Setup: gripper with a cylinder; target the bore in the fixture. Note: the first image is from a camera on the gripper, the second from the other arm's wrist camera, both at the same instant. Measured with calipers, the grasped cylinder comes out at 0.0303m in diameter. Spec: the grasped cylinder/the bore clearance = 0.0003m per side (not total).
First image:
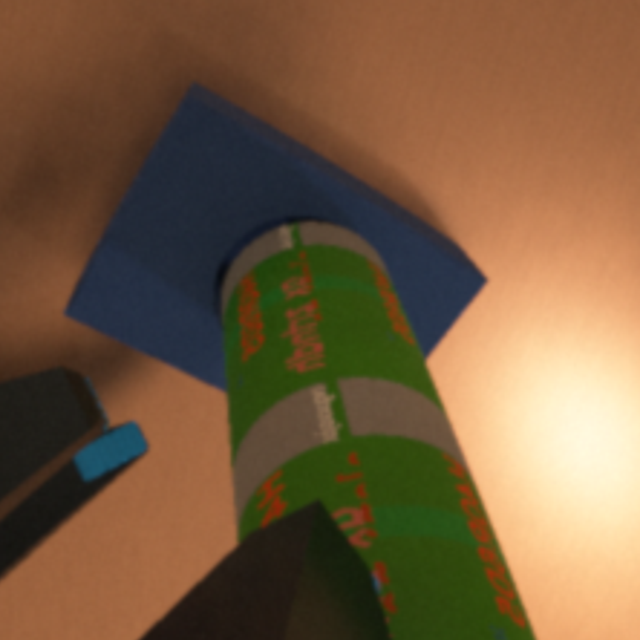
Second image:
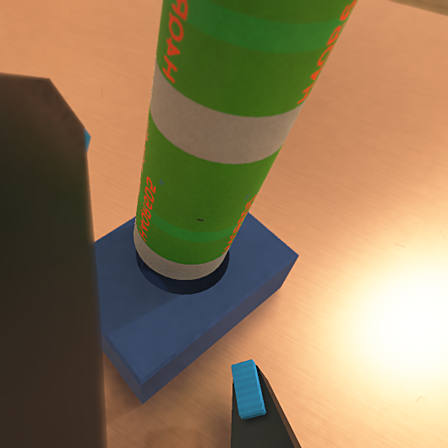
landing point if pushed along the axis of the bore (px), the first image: (303, 287)
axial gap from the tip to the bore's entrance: 4 mm
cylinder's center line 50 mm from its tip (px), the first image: (345, 464)
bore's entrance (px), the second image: (182, 252)
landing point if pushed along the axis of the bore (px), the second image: (179, 247)

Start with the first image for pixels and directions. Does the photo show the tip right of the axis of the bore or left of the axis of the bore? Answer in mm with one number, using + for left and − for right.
-2
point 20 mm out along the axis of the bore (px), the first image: (306, 336)

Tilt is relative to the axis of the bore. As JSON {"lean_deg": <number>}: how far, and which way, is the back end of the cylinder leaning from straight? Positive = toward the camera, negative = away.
{"lean_deg": -6.4}

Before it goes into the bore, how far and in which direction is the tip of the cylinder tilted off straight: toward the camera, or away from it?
6.4° toward the camera
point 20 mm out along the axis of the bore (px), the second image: (186, 215)
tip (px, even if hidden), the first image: (305, 294)
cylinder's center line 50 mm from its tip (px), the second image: (217, 120)
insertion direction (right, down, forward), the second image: [-0.01, 0.58, 0.82]
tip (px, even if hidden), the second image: (179, 240)
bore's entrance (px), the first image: (296, 295)
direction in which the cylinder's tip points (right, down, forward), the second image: [-0.12, 0.56, 0.82]

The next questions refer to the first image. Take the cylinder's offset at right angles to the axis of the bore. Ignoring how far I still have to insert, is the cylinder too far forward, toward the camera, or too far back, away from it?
It's too far forward.
